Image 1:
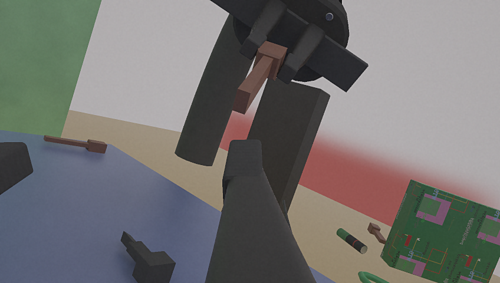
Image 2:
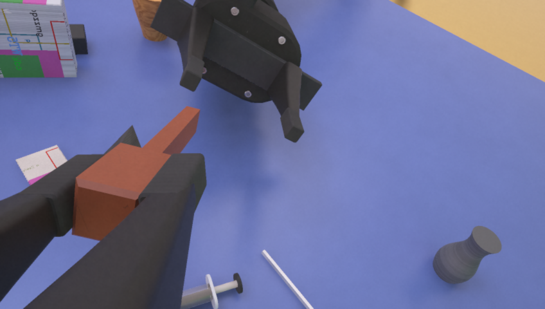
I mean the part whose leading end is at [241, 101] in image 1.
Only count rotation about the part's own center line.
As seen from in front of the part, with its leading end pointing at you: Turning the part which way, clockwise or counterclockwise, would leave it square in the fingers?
clockwise
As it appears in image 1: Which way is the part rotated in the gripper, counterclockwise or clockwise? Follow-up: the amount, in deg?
counterclockwise, 15.6 deg
